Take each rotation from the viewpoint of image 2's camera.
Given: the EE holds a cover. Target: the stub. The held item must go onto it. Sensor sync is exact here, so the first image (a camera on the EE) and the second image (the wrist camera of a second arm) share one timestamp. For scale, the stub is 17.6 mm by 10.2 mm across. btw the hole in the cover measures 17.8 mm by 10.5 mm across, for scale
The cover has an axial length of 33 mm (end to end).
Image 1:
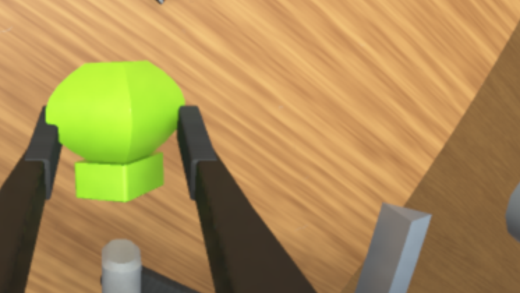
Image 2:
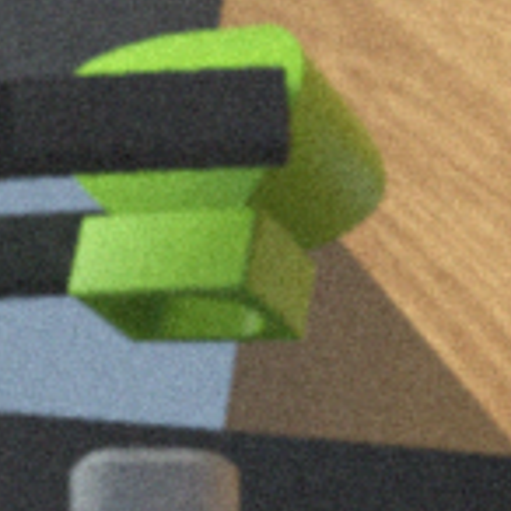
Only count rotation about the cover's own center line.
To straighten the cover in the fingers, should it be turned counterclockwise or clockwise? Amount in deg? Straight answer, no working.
clockwise, 28 degrees
